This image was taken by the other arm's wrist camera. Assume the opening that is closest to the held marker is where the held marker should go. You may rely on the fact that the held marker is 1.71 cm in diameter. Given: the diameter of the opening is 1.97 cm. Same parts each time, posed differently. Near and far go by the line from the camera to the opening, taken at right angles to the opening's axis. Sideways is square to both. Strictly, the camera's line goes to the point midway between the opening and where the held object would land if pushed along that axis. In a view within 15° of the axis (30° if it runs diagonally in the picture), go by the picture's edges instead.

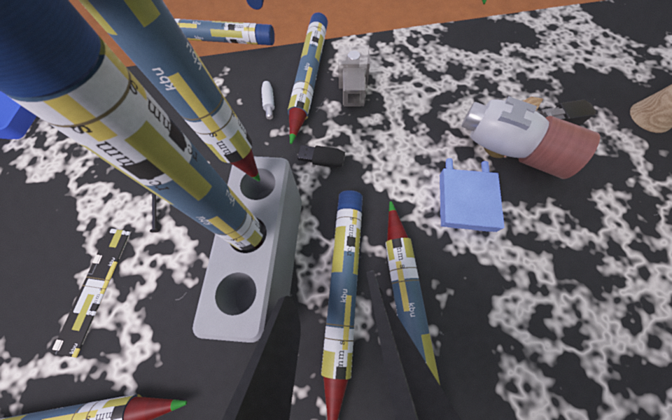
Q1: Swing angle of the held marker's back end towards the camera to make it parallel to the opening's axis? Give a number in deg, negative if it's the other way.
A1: 7
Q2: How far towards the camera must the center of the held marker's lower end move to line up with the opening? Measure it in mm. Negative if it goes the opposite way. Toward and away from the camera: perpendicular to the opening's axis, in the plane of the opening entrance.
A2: 1.5
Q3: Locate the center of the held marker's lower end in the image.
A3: (259, 180)

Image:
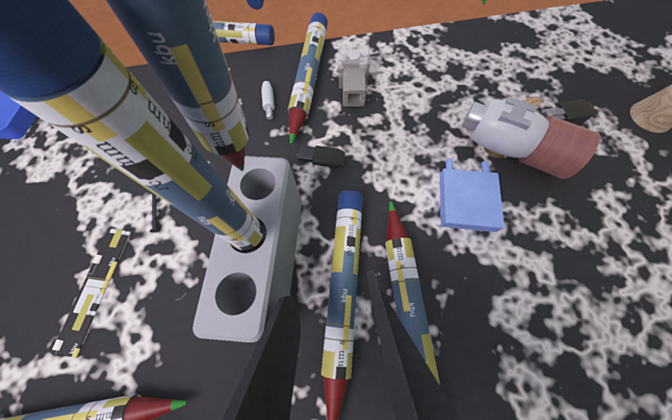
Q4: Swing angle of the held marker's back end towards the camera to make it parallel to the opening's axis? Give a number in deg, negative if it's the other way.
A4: -8
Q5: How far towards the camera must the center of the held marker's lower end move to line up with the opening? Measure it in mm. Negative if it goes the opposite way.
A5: -4.2
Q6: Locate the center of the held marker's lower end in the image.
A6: (242, 169)

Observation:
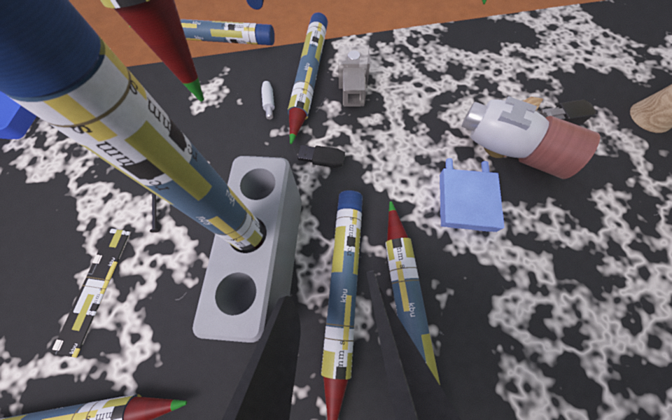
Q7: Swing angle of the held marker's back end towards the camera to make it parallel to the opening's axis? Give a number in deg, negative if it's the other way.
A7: 14
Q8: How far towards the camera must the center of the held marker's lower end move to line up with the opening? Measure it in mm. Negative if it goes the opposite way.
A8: -1.7
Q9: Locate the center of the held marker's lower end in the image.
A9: (202, 100)

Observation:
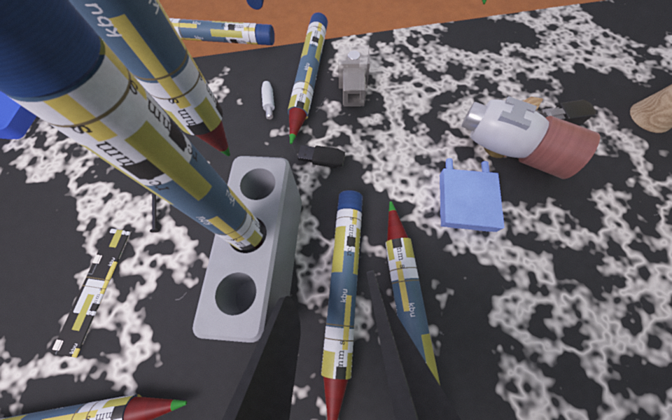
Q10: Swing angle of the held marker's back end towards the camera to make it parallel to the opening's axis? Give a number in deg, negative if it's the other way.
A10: -3
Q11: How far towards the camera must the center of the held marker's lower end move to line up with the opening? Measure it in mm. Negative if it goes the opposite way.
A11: 8.4
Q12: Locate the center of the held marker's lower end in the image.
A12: (228, 154)

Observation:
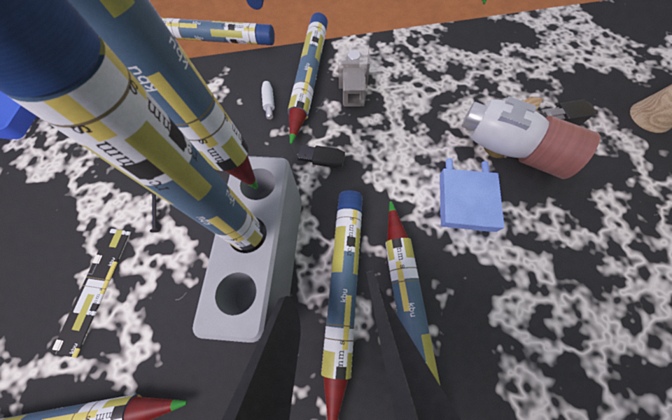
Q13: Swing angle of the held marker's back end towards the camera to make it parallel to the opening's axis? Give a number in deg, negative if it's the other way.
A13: 6
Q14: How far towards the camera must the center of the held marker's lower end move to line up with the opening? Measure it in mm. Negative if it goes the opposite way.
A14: -7.1
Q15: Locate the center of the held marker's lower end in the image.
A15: (256, 187)

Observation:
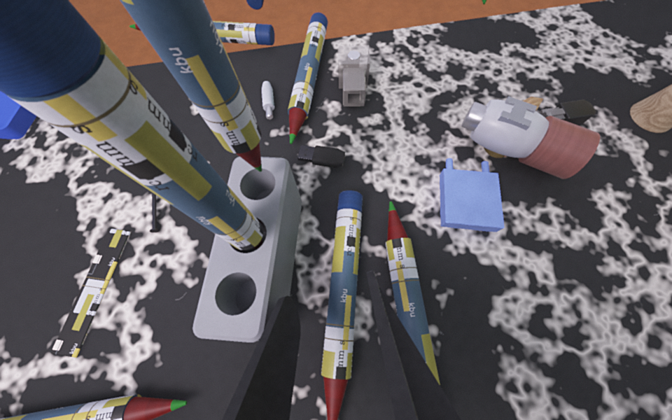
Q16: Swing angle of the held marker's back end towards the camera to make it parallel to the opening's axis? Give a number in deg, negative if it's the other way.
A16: 0
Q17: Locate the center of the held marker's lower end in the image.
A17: (260, 170)

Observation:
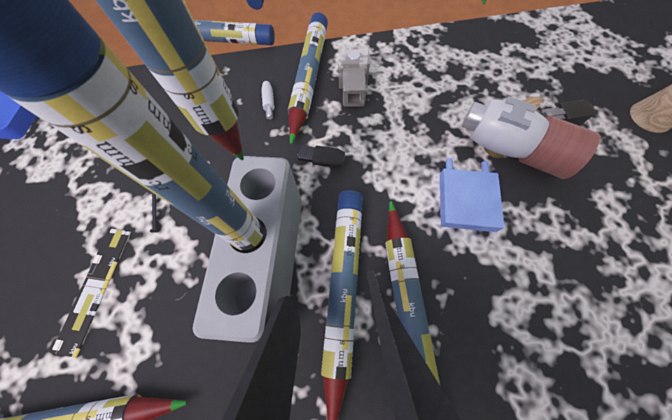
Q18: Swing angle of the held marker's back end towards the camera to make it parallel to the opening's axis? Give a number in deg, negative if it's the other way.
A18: 0
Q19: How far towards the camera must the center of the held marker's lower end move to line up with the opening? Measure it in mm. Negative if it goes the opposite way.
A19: 0.0
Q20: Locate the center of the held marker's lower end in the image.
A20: (242, 158)

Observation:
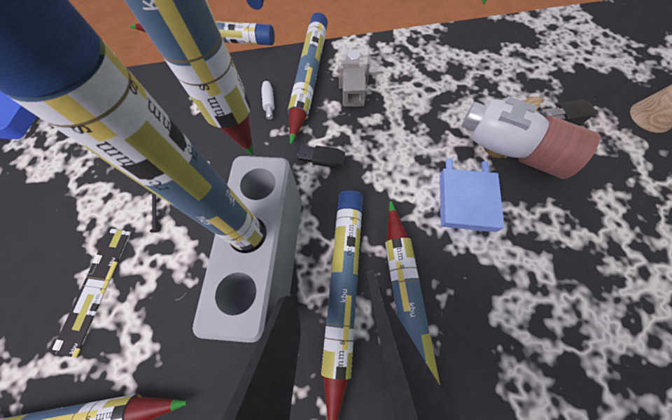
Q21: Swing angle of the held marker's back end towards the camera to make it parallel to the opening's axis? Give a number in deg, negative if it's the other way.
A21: 0
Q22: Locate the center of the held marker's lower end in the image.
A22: (251, 153)
